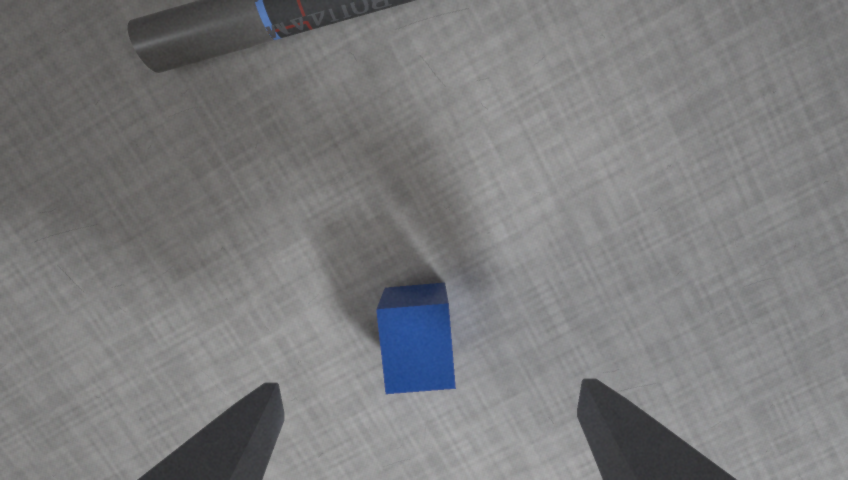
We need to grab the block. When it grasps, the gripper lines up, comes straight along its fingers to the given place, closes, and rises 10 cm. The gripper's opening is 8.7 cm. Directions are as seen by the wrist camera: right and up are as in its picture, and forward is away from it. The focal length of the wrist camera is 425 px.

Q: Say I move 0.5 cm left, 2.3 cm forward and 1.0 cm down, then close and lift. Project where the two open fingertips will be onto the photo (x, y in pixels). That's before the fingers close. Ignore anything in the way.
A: (290, 402) and (541, 399)

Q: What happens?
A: The fingers miss it, and close on air.

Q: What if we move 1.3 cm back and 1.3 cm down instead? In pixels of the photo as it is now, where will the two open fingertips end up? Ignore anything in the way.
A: (266, 465) and (596, 461)

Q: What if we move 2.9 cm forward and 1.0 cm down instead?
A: (308, 396) and (549, 394)

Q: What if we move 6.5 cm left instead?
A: (61, 399) and (357, 396)
